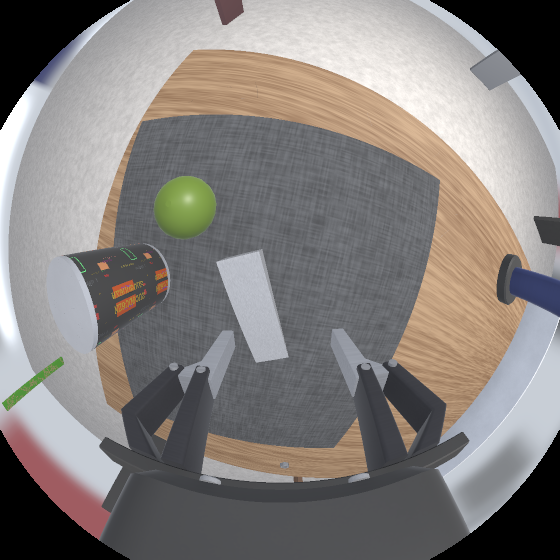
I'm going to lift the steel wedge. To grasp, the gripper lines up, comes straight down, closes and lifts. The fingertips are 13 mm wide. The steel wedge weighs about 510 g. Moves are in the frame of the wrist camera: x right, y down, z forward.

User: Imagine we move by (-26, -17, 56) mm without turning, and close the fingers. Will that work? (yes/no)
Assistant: yes

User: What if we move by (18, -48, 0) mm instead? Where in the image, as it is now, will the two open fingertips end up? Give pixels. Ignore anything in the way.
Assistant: (260, 266) and (358, 265)

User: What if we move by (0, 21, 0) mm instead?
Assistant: (236, 366) and (329, 365)

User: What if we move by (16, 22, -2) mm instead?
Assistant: (258, 371) and (351, 367)

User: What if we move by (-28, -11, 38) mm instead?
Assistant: (213, 313) and (288, 313)
